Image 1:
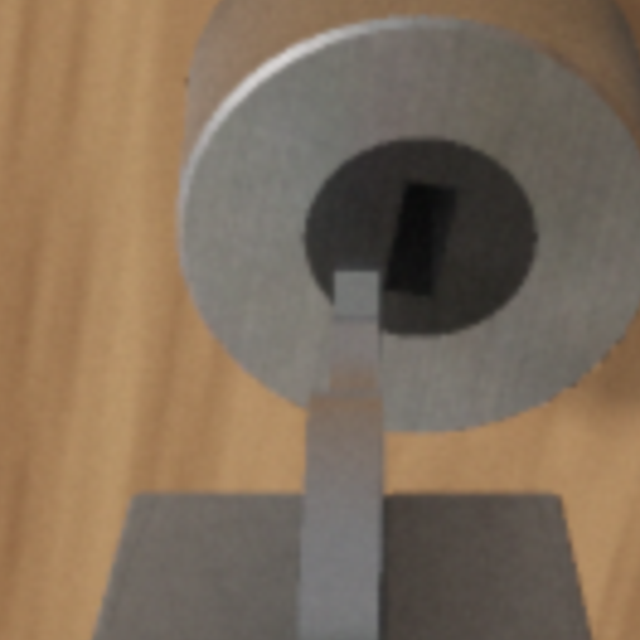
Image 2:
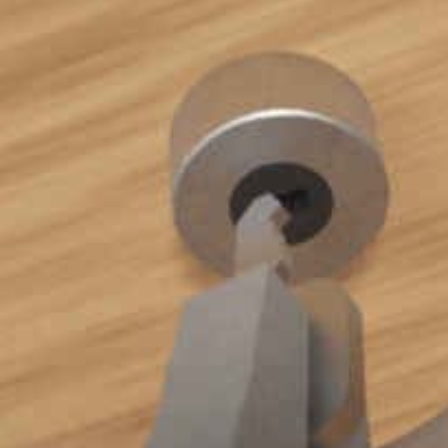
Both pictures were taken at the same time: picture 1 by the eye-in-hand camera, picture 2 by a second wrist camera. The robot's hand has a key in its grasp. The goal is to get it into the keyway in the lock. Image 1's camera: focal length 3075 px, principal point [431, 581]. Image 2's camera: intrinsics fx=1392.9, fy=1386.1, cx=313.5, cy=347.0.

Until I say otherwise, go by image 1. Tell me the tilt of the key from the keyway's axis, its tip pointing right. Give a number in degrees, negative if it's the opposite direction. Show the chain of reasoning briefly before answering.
Tip at [358, 275]
20 mm back along its center line: [350, 536]
If it were straight, that would be at [358, 505]
The difference has a component of 8.1 px left
At about 21.26 px/mm, that's 8.1 / 21.26 = 0.4 mm
Its rear end leans asin(0.4 / 20) = 1° that way, so its tip points right
Answer: +1

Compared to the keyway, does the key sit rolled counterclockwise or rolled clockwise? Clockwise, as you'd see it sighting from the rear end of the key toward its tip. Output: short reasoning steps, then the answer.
Across its tip, its midline runs from [335, 275] to [380, 275]
Matched to the keyway, that would run from [336, 271] to [379, 278]
So it's rolled about 11° counterclockwise
Answer: Counterclockwise

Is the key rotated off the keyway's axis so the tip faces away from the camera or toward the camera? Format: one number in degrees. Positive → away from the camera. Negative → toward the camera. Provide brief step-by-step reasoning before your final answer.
If it were straight, the key would be seen about 32° from end-on
It's seen about 38° from end-on
Its rear end leans 38 - 32 = 6° away from the camera, so its tip points toward the camera
Answer: -6
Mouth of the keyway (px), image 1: [420, 239]
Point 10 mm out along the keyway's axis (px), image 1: [423, 345]
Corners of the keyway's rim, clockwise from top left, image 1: [405, 179], [459, 188], [434, 297], [382, 289]
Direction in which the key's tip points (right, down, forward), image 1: [0.00, -0.69, 0.72]
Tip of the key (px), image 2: [267, 203]
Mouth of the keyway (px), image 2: [281, 205]
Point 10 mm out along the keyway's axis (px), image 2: [288, 257]
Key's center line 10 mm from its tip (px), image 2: [264, 259]
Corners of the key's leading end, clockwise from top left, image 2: [254, 199], [268, 192], [279, 206], [265, 213]
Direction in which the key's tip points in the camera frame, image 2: [0.00, -0.69, 0.72]
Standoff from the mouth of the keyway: 3.1 mm
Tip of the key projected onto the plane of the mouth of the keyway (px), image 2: [265, 187]
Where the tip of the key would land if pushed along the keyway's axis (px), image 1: [358, 242]

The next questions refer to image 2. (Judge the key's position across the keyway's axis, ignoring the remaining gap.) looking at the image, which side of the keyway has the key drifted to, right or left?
left
